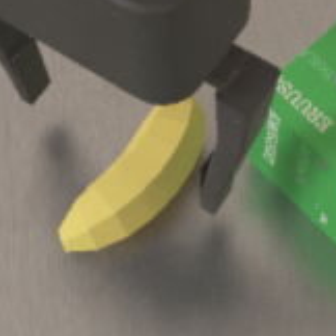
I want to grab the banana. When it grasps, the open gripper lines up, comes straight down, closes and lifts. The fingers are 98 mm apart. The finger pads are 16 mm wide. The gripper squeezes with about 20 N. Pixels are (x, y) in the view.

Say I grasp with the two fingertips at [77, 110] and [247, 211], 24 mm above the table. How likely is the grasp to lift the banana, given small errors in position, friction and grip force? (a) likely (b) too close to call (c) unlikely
b
